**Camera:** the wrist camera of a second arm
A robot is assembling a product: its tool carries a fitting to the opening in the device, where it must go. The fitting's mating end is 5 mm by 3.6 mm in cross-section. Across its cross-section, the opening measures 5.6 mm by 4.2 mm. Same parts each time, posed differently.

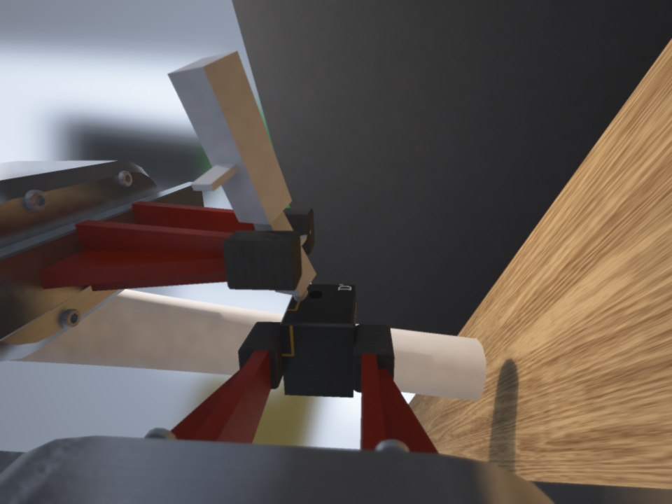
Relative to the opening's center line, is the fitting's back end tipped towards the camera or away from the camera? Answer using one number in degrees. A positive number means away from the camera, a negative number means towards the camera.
-17
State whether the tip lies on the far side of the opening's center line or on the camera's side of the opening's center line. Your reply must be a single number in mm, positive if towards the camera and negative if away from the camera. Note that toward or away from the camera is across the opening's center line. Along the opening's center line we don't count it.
+3.4

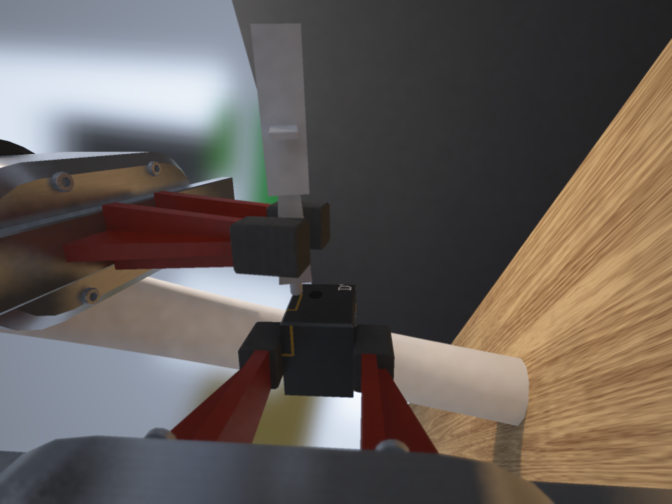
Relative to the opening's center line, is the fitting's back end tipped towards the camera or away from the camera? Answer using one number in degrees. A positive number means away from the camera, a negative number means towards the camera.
-7
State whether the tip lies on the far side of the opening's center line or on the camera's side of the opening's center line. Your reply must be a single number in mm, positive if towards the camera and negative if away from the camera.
+6.8

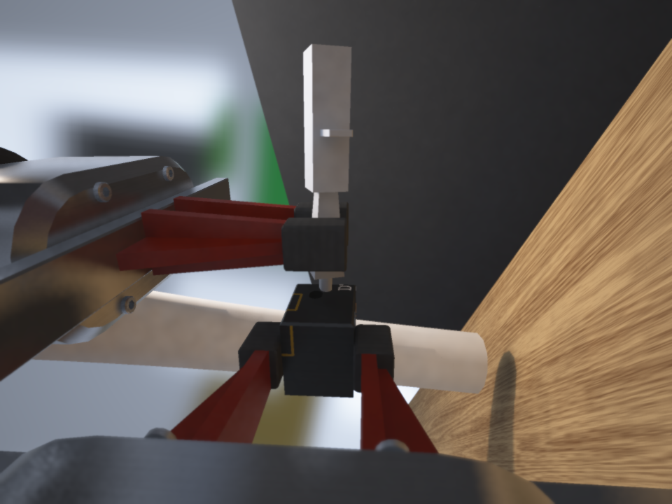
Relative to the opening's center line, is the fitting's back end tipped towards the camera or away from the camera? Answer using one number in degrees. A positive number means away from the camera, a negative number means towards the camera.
+1
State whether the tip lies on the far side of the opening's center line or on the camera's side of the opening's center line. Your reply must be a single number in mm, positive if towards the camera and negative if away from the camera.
+1.1

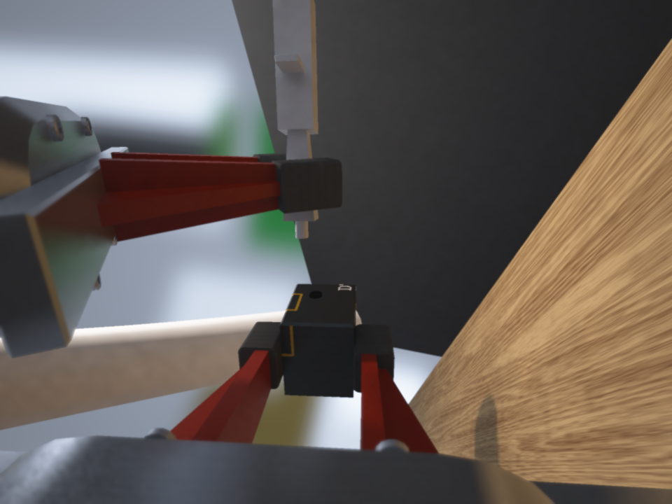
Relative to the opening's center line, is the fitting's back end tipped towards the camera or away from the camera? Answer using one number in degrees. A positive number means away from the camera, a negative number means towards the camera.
+10
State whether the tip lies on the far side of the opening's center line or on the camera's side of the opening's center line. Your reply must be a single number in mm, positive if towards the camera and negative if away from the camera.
-2.1

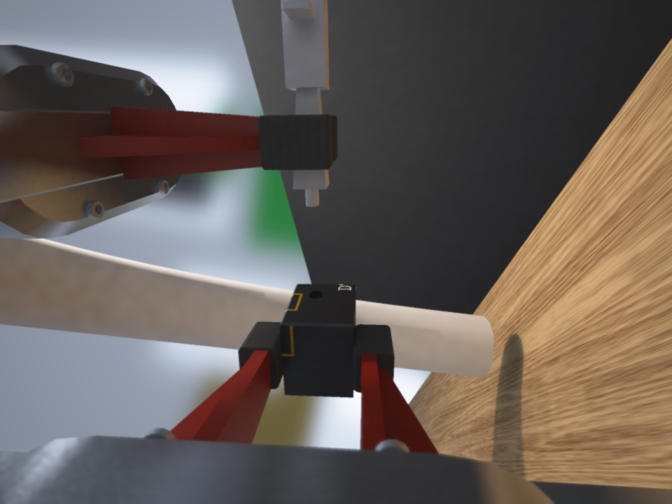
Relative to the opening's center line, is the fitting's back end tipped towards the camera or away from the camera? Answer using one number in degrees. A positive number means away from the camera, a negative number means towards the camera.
0
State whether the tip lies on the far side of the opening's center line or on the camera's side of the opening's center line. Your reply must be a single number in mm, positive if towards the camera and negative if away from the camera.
0.0

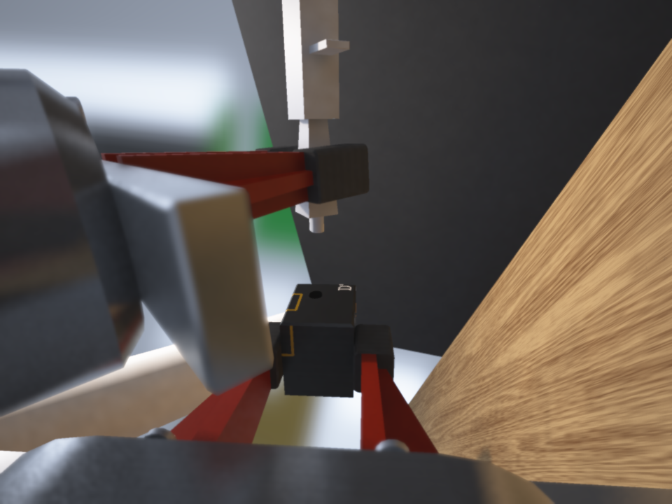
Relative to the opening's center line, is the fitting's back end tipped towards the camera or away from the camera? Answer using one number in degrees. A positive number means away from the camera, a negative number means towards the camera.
0
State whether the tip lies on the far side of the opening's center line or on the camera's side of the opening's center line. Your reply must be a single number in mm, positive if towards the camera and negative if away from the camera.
+1.2

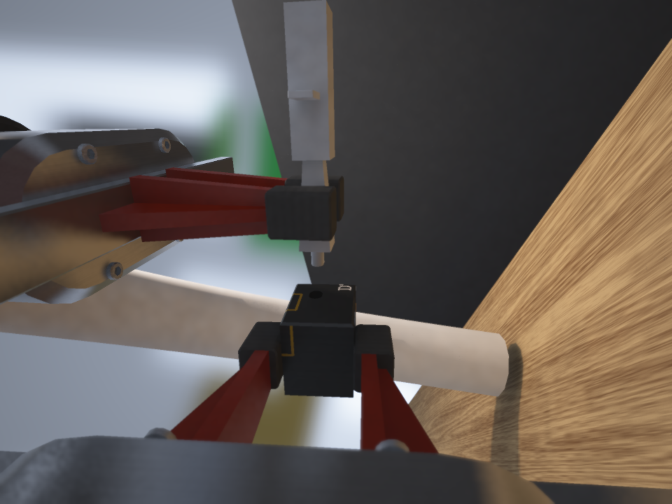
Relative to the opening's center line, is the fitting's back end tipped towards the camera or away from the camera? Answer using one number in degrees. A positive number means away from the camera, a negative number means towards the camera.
0
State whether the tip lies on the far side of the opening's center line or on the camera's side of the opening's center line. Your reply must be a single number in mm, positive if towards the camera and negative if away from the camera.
+1.8

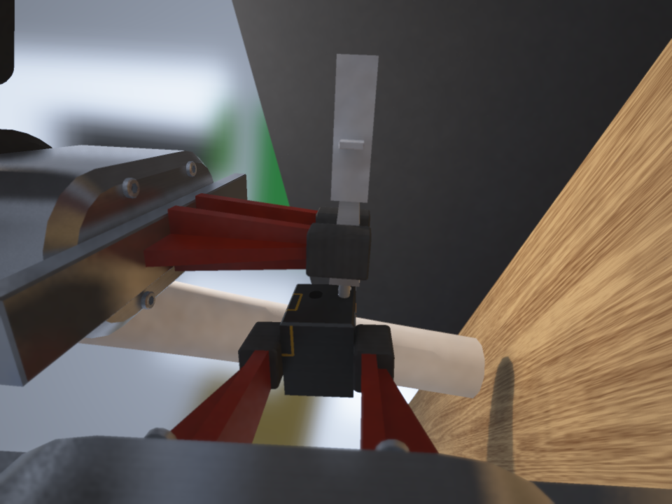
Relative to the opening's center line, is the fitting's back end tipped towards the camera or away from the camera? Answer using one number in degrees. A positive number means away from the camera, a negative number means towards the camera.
-1
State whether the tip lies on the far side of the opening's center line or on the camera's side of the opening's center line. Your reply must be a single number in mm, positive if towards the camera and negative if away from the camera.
+0.9
